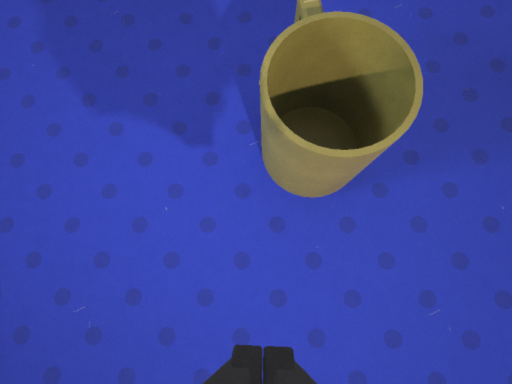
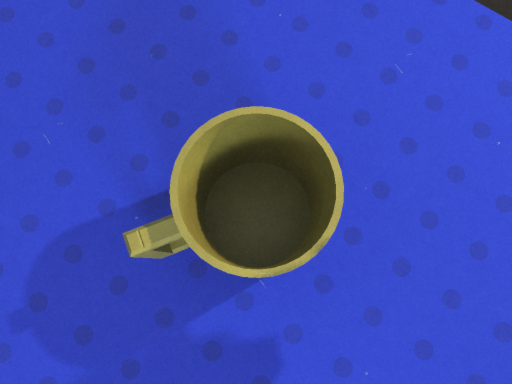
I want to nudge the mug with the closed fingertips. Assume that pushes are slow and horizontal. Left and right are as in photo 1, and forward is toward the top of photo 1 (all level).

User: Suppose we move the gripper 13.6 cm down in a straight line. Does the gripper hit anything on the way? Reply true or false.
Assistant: true
